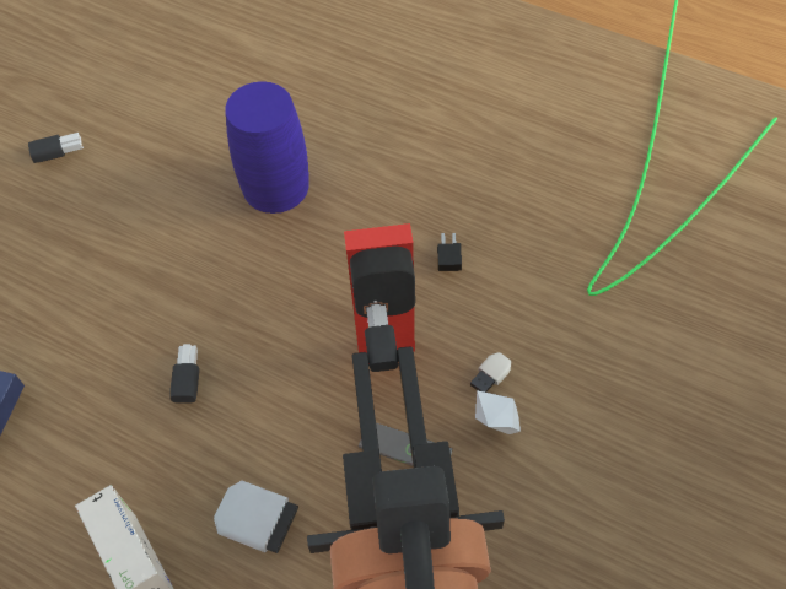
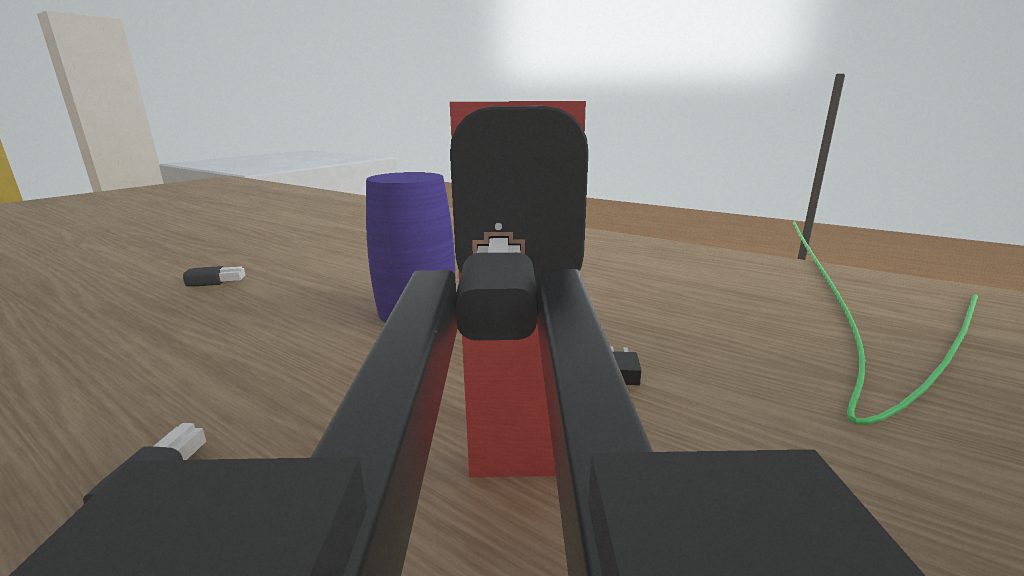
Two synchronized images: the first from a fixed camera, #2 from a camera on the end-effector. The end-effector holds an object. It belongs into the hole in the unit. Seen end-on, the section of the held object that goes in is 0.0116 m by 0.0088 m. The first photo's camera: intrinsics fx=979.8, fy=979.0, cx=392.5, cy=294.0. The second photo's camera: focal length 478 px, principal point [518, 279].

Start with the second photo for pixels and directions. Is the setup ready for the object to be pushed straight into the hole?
Yes. It's lined up and straight, so push it straight in.

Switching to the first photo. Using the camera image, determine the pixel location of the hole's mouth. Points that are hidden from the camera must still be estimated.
[375, 308]

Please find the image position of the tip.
[376, 308]

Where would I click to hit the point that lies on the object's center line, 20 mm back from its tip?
[380, 337]

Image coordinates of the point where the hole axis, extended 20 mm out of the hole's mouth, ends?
[379, 337]

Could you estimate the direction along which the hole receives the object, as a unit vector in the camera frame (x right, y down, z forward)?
[-0.13, -0.85, 0.51]

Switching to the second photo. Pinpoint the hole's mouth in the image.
[499, 256]

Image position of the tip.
[499, 256]

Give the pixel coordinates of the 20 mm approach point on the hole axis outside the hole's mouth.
[497, 281]

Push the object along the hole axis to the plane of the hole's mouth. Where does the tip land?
[499, 256]

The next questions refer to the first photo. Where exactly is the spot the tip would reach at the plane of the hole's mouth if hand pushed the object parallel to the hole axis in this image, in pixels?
[376, 308]
